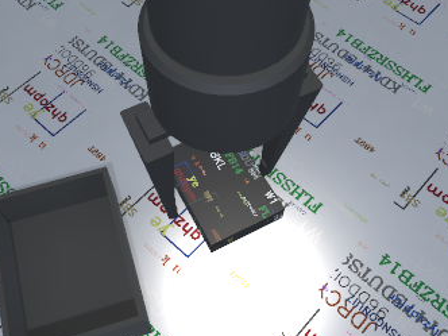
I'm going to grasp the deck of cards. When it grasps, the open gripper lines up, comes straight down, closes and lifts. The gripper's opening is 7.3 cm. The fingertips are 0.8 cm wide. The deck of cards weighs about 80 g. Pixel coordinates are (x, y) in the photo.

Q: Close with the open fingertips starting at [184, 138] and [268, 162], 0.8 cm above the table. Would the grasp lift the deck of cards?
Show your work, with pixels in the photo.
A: Way in: clear.
The fingers overlap it by 0.9 cm from their tips.
They meet a corner or a slope.
That's too steep for friction to hold.
Answer: No
